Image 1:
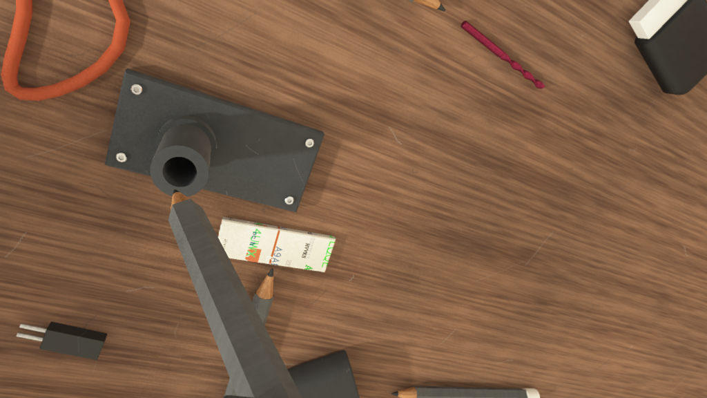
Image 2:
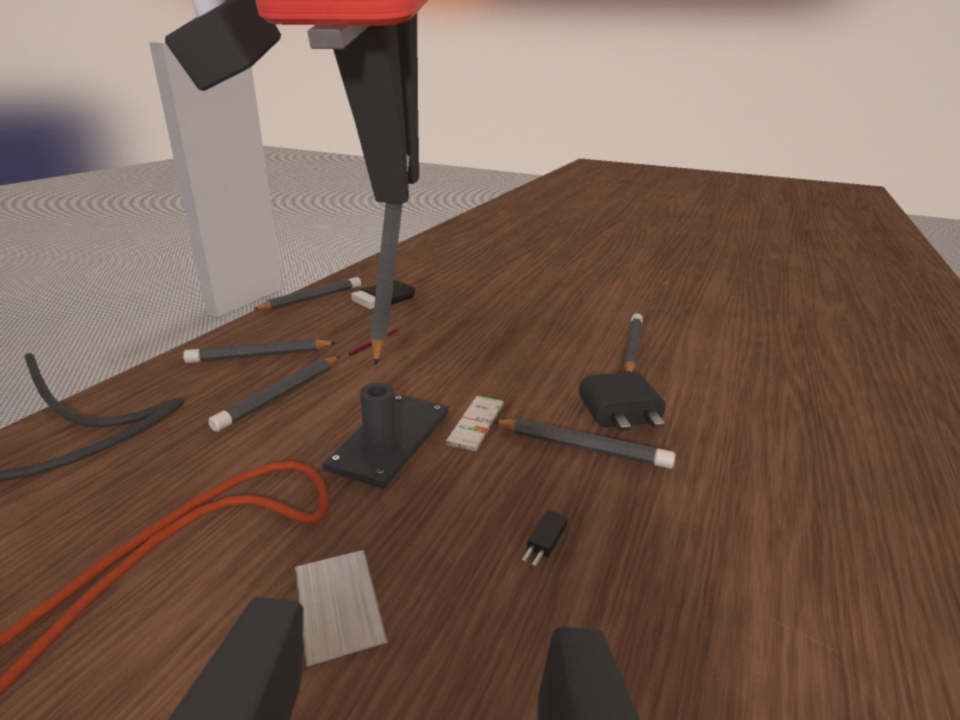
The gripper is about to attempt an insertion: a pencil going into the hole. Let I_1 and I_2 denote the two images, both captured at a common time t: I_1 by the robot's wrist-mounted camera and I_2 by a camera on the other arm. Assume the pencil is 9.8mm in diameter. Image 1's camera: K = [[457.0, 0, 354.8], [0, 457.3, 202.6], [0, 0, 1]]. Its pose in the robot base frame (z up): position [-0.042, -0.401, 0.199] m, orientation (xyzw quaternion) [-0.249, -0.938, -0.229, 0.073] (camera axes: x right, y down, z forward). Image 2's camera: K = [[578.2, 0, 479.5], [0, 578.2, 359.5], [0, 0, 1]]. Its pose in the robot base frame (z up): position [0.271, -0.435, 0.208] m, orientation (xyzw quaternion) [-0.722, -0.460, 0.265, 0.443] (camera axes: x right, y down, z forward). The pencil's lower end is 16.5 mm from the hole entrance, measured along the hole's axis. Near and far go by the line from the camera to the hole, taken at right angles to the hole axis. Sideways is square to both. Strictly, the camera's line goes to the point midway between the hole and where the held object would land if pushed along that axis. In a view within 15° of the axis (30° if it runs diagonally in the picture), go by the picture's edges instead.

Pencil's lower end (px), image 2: (375, 364)

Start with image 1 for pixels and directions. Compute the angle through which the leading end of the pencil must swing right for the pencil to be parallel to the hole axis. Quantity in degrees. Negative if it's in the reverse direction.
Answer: 17
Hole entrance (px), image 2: (377, 391)
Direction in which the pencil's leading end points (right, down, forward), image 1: [-0.49, -0.46, 0.74]
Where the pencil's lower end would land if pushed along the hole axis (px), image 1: (179, 172)
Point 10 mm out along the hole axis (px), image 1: (177, 182)
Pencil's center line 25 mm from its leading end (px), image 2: (380, 319)
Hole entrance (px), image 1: (179, 172)

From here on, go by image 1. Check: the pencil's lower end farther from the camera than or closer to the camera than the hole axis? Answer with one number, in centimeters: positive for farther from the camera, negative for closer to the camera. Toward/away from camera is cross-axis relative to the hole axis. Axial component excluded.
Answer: 0.03
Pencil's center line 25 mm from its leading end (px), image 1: (193, 231)
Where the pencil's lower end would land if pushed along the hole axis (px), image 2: (377, 391)

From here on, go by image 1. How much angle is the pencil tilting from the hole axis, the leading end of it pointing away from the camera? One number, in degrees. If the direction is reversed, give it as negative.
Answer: -1

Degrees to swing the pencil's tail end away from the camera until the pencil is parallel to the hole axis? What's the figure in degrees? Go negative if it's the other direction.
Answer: -1
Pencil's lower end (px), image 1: (175, 190)
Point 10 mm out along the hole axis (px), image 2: (376, 375)
